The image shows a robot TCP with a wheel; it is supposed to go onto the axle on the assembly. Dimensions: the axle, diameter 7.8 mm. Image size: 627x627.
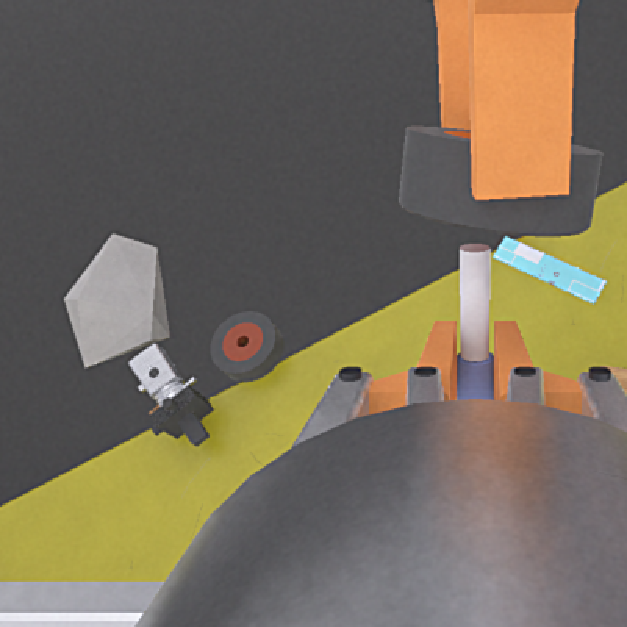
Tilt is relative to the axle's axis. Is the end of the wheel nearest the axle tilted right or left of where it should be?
left
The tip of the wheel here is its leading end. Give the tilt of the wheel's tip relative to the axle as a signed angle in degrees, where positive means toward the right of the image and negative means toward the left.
-7°
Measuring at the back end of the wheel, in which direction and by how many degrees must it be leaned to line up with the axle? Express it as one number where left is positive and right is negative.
+7°
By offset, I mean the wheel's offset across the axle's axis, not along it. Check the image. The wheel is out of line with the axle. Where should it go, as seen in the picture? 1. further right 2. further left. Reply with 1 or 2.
2
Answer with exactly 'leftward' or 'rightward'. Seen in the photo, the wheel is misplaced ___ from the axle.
rightward
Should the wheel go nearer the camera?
No
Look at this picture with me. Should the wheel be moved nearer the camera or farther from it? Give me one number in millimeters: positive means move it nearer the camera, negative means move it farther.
-2.5 mm
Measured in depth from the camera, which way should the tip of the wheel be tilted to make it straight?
Away from the camera
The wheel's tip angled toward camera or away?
toward
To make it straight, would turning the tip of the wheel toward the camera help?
No
